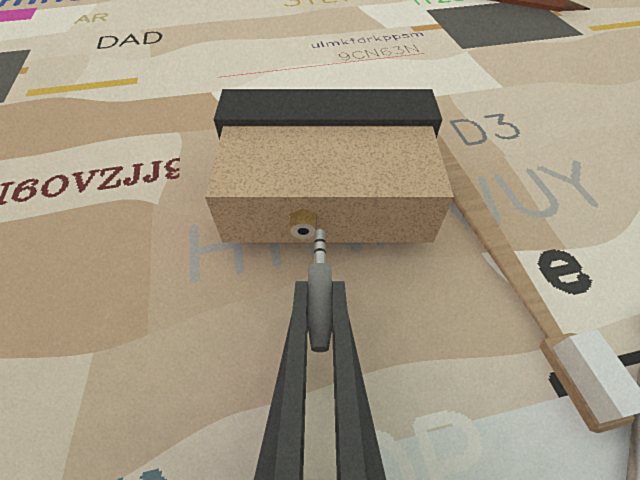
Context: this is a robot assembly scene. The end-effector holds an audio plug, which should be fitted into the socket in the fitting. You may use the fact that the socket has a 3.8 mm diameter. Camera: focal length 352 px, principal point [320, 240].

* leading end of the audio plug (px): [319, 231]
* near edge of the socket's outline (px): [303, 227]
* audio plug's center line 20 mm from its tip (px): [319, 287]
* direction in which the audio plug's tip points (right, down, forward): [0.00, -0.81, 0.59]
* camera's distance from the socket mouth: 11.2 cm
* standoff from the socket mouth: 0.2 mm
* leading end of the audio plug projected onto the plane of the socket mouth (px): [319, 230]
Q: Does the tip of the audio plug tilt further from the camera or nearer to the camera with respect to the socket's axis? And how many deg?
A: 0°
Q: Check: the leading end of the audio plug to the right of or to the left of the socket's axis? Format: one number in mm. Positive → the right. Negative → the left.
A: 5.3
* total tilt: 0°
